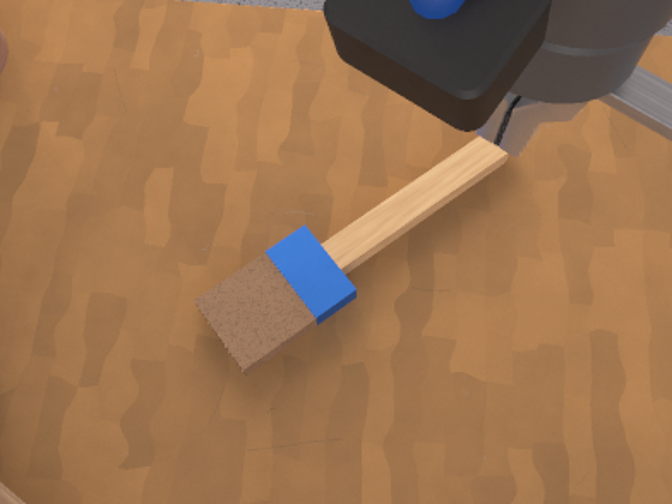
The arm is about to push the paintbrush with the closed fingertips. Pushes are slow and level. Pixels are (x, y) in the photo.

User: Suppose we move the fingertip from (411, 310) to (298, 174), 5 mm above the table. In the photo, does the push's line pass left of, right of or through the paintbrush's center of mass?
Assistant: Right of it

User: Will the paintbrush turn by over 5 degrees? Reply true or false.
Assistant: true
